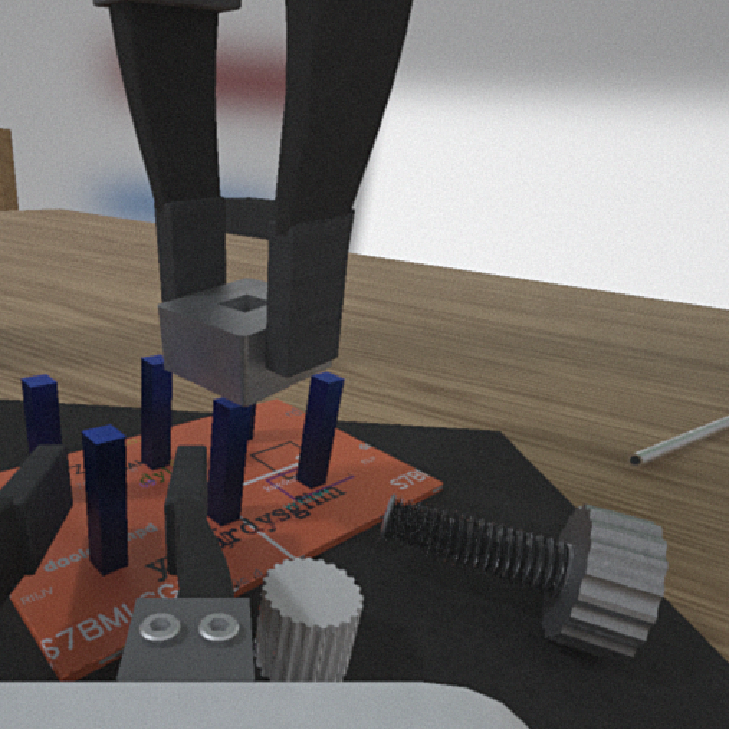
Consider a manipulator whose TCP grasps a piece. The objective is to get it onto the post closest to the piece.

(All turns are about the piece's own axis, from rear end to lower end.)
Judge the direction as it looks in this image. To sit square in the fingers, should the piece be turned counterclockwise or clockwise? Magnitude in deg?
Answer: 1° clockwise
